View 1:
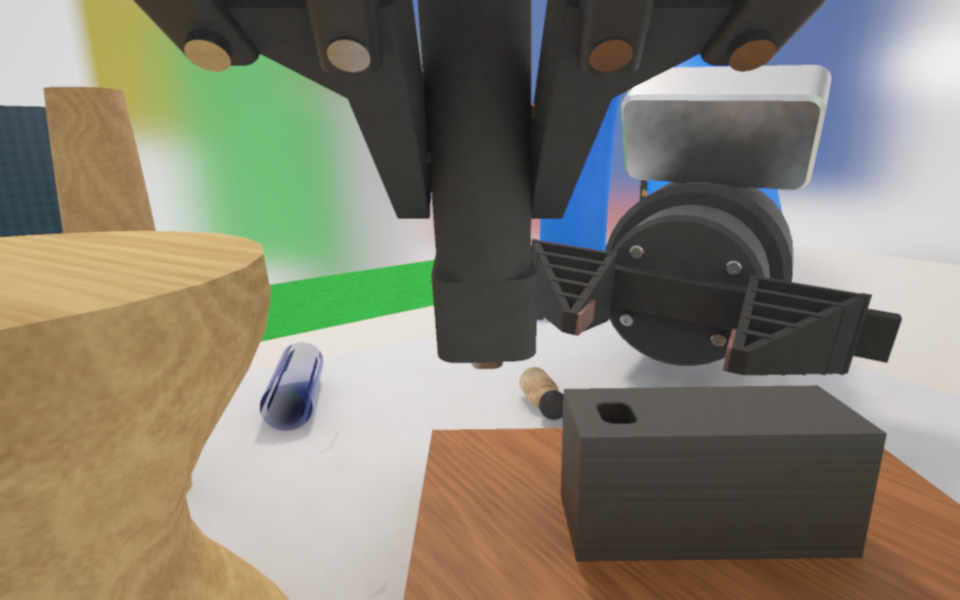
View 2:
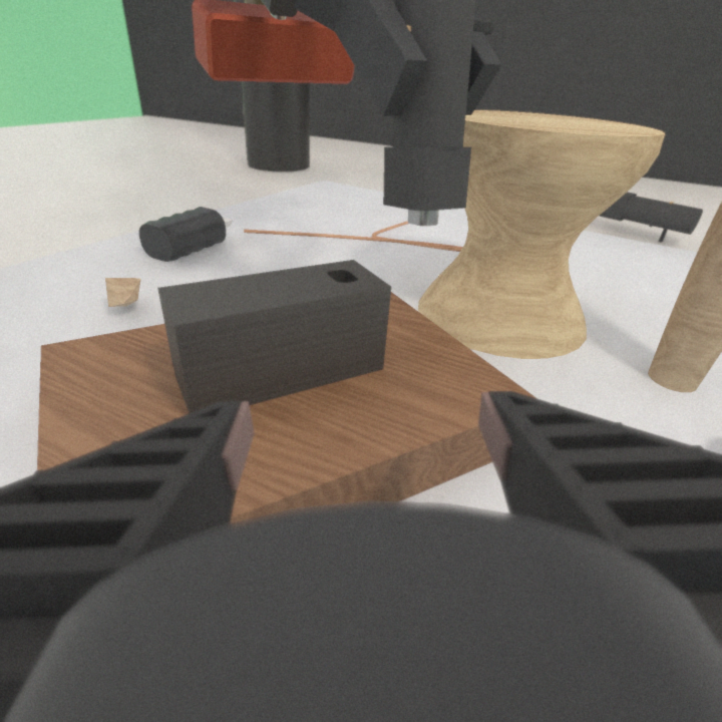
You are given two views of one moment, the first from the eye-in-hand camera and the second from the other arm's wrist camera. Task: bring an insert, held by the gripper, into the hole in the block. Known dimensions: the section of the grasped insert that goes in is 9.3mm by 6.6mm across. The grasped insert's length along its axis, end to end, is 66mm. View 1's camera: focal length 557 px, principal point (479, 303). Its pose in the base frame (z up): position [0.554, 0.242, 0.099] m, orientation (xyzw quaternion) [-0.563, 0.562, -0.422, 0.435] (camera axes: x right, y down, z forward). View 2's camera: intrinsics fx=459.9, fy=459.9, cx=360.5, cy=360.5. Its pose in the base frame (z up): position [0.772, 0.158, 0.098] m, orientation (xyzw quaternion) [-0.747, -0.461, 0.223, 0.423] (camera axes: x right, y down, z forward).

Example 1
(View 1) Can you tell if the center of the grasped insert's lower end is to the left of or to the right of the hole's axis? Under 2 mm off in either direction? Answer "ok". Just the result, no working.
Left

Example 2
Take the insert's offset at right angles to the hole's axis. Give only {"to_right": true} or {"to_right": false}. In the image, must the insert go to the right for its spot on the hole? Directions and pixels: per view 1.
{"to_right": true}

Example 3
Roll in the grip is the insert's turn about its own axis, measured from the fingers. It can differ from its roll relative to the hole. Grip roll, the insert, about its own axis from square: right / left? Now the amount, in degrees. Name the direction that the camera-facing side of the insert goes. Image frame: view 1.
0 degrees

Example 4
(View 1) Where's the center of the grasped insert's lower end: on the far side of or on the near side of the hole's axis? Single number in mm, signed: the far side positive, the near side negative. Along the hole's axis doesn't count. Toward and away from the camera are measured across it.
-3.8

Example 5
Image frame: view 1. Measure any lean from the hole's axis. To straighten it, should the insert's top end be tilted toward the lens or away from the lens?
Away from the lens, 9 degrees.

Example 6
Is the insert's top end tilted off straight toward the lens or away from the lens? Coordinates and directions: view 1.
Toward the lens, 9 degrees.
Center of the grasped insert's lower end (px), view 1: (487, 358)
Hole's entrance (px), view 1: (616, 412)
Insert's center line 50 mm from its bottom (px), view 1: (477, 93)
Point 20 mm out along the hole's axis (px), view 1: (621, 320)
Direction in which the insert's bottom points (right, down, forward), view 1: [0.04, 0.91, 0.41]
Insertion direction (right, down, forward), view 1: [0.01, 0.96, 0.27]
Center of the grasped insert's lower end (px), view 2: (422, 223)
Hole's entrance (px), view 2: (342, 275)
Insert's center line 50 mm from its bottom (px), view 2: (433, 22)
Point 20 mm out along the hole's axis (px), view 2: (345, 205)
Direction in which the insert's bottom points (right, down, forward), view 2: [0.00, 0.91, 0.42]
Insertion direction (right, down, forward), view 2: [-0.06, 0.84, 0.54]
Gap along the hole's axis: 12.4 mm
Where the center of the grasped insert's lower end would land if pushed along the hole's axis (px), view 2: (417, 263)
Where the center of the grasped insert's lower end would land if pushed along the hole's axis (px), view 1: (487, 414)

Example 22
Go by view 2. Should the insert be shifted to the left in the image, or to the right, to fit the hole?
It should be shifted to the left.

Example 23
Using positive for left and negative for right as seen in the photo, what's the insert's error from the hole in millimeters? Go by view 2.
-22.3 mm
